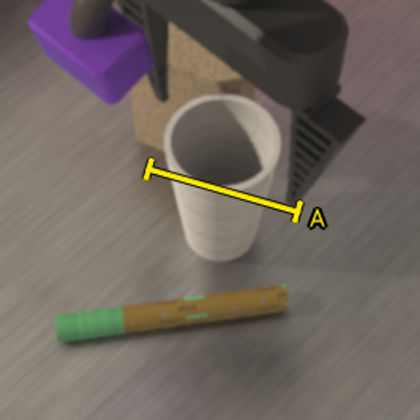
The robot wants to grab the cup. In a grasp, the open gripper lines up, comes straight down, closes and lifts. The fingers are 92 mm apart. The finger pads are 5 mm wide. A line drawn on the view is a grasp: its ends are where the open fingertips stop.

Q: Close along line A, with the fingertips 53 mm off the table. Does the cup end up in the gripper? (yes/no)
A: yes
